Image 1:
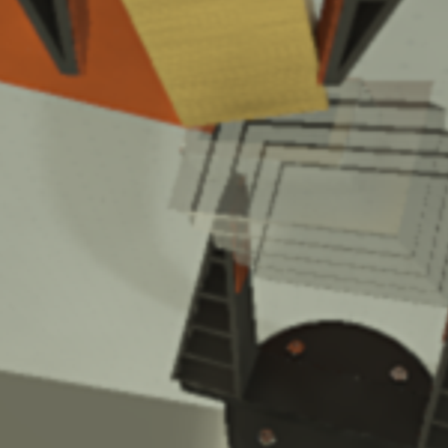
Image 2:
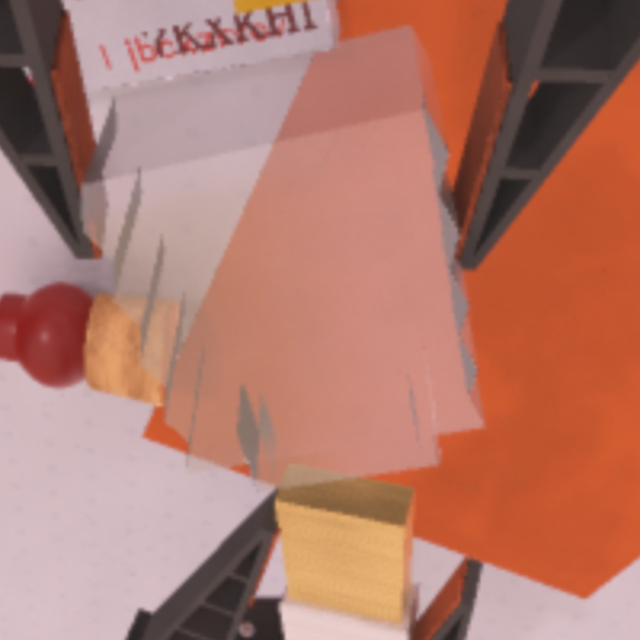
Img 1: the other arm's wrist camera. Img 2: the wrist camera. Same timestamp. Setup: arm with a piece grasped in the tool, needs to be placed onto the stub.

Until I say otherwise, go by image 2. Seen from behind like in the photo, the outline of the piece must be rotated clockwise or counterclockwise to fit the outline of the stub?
clockwise
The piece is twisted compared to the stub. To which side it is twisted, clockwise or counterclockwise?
Counterclockwise
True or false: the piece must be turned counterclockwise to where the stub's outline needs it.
False
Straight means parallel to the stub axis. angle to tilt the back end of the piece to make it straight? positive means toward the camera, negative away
+8°
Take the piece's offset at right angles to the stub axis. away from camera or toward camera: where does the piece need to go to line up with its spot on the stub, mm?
toward camera, 2.9 mm
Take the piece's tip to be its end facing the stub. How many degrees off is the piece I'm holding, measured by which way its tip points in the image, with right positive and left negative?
9°
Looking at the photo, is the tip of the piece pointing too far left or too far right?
It's pointing too far right.
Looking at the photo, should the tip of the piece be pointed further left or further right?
It should be pointed further left.
